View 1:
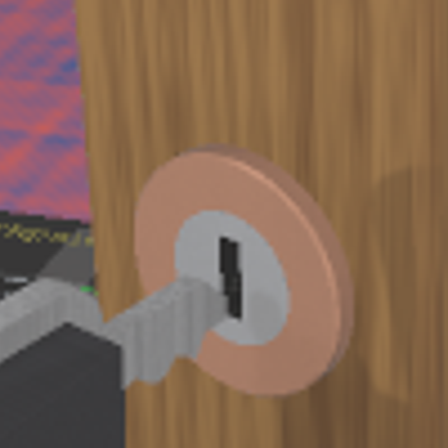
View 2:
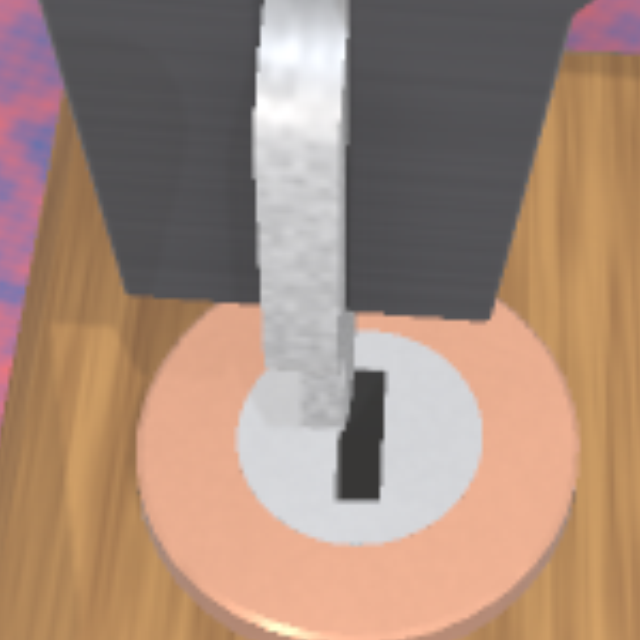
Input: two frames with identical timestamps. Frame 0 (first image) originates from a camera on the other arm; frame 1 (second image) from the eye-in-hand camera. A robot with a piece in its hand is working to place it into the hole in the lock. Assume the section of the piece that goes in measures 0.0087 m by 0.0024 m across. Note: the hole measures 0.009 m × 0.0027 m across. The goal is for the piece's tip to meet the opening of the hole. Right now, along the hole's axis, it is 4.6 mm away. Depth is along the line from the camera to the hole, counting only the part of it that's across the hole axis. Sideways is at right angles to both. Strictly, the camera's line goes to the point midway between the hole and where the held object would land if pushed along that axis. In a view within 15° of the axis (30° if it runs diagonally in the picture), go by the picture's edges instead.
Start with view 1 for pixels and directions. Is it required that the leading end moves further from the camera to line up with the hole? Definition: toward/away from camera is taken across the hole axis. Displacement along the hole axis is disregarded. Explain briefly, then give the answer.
View 1: leading end at (215, 304), hole at (231, 278)
View 2: leading end at (331, 389), hole at (360, 434)
Let g be the gap along the axis, d the offset away from view 1's camera, and s the offset downward in view 1
s ≈ 1.3 mm
In view 1 it looks 2.6 mm out along the axis: 0.74 g + 0.67 d = 2.6
In view 2 it looks -1.8 mm across the axis (right is positive): 0.78 d - 0.62 s = -1.8
Solving: g = 4.7 mm, d = -1.3 mm
Final answer: Yes

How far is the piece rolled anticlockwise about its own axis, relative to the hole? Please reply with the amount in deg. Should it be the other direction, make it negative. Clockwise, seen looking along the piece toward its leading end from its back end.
-3

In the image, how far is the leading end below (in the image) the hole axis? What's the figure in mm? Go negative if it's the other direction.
1.3

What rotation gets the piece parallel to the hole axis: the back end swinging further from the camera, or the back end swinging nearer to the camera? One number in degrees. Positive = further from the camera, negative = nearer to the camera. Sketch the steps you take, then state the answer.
Leading end at (215, 304)
10 mm back along its center line: (148, 346)
If it were straight, that would be at (148, 346)
The difference has a component of 0.0 px further from the camera
At about 6.68 px/mm, that's 0.0 / 6.68 = 0.0 mm
Its back end leans asin(0.0 / 10) = 0° that way
Final answer: 0
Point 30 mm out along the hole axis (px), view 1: (23, 408)
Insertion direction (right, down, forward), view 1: [0.61, -0.39, 0.69]
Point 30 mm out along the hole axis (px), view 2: (366, 123)
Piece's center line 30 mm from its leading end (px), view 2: (330, 57)
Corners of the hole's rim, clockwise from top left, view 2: (342, 369), (386, 370), (380, 501), (334, 500)
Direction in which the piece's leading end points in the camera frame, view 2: [-0.10, 0.64, 0.76]
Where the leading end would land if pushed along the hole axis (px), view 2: (331, 429)
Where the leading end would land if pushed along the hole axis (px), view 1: (245, 285)

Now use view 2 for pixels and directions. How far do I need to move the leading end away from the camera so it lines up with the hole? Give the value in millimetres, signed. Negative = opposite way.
-0.3

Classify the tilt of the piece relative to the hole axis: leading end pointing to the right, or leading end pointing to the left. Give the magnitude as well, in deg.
0°
